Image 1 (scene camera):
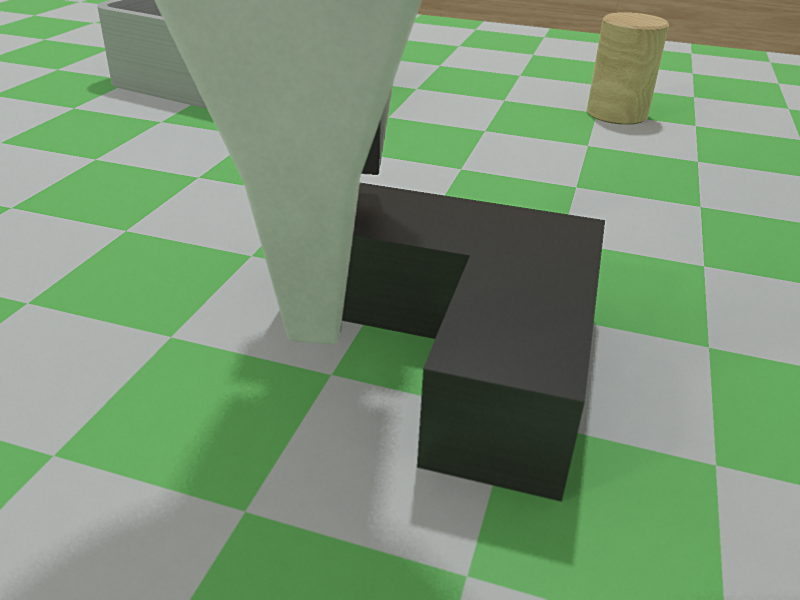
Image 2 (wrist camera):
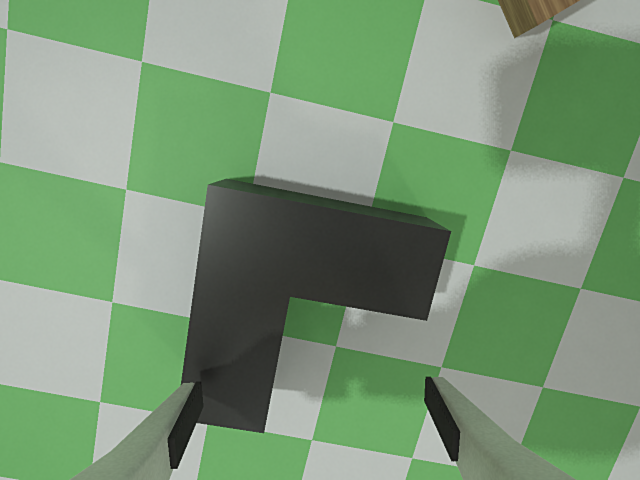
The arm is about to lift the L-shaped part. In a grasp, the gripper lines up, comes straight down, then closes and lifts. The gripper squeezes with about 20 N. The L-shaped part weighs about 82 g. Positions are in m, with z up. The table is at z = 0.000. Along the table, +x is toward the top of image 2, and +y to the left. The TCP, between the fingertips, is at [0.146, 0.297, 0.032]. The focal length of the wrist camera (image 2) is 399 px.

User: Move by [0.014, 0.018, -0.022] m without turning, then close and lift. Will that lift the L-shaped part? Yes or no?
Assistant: Yes
